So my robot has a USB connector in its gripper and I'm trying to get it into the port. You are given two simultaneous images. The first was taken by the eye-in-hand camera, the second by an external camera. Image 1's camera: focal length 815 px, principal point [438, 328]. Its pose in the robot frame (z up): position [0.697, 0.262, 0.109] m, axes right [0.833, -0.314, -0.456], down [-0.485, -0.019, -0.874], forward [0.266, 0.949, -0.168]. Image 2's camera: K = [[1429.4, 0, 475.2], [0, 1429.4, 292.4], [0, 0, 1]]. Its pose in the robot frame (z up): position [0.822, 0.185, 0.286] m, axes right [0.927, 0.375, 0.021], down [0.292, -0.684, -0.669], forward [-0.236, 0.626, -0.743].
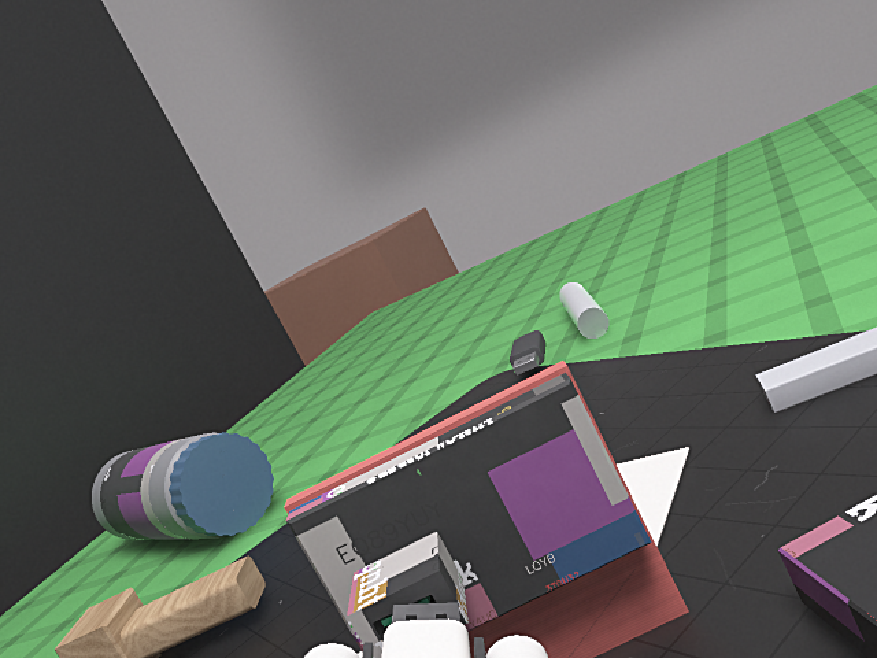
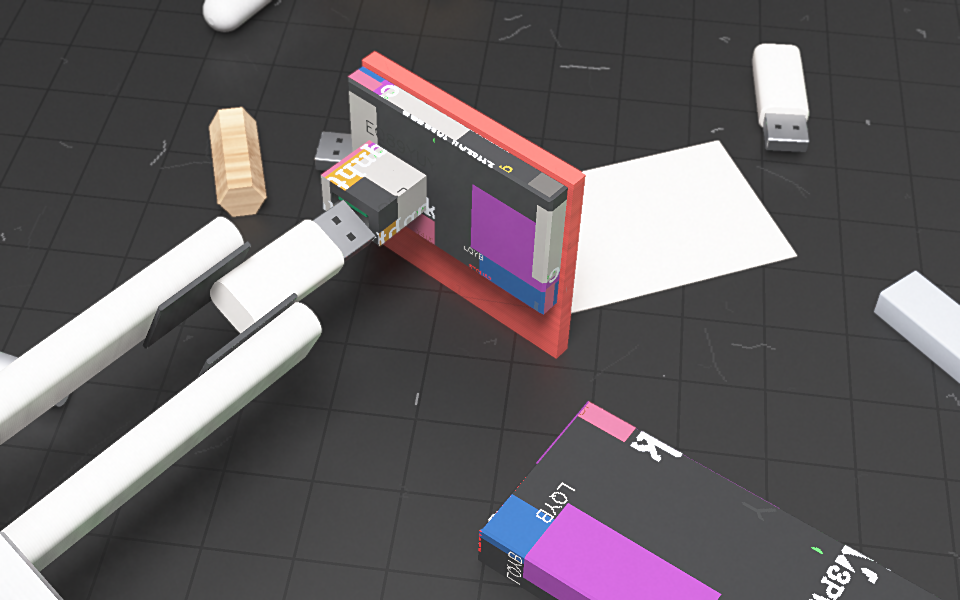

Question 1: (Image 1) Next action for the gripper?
Swing the USB connector's rear end 5.0 degrees farther from the camera, pivoting on its tip. Roll it 25.5 degrees counterclockwise, as seen from its rear end. Move the USB connector 3.4 mm left and 1.8 mm farther from the camera. Then guide it straight in.

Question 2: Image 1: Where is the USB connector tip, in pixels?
[426, 614]

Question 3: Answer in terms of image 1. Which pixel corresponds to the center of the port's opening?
[407, 619]

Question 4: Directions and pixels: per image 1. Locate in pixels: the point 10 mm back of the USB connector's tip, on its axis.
[426, 640]

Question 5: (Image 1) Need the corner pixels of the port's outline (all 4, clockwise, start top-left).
[372, 623], [431, 593], [443, 615], [384, 644]

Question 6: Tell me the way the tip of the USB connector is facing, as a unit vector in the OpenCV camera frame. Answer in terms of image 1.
[-0.01, -0.09, 1.00]

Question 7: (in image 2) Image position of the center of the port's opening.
[350, 210]

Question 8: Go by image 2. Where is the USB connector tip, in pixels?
[356, 221]

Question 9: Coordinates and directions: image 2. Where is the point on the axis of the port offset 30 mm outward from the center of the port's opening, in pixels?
[260, 277]

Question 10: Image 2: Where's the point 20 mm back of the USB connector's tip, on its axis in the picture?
[299, 262]

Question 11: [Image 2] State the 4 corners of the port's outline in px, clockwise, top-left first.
[331, 191], [368, 215], [369, 229], [332, 205]

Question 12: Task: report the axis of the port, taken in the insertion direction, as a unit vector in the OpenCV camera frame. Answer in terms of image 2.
[0.65, -0.55, 0.52]

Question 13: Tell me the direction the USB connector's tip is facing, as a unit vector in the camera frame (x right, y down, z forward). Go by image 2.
[0.63, -0.51, 0.59]

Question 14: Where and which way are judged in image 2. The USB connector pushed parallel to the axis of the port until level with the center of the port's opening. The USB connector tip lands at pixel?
[361, 217]

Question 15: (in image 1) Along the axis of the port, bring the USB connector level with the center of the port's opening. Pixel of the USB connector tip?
[426, 610]
